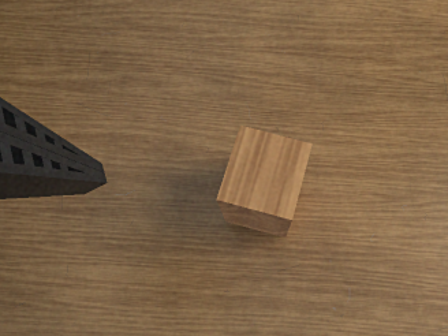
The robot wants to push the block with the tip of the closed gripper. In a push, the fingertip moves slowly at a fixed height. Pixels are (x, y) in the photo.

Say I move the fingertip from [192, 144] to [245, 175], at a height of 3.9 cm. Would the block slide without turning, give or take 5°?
Yes.

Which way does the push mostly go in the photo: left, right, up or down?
right
